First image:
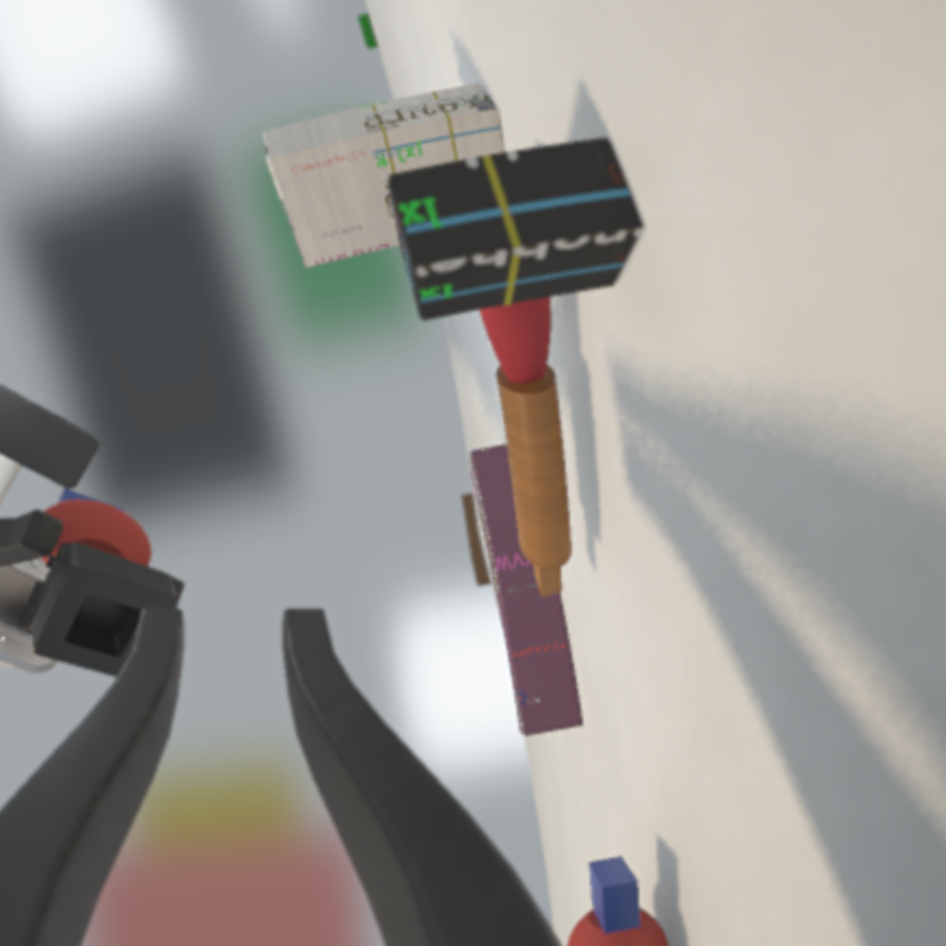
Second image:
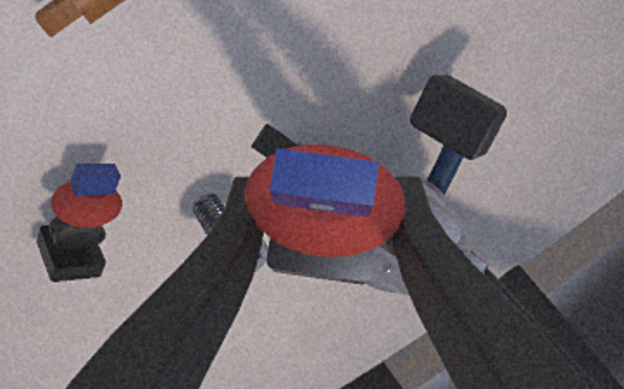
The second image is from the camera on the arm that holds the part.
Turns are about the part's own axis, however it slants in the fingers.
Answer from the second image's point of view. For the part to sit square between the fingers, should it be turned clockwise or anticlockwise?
Anticlockwise
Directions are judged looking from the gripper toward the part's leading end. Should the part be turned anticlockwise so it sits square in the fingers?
Yes
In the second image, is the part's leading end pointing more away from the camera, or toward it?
Away
